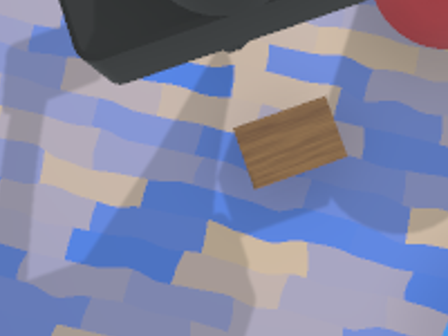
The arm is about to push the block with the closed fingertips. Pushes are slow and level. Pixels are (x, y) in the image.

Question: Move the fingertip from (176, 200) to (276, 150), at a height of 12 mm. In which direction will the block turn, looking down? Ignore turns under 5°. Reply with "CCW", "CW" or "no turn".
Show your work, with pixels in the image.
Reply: In the image, it goes mostly right.
The center of mass is at (289, 143).
The push's line passes through the center of mass.
Pushing right, through the center of mass, slides it with almost no turn.
Answer: no turn
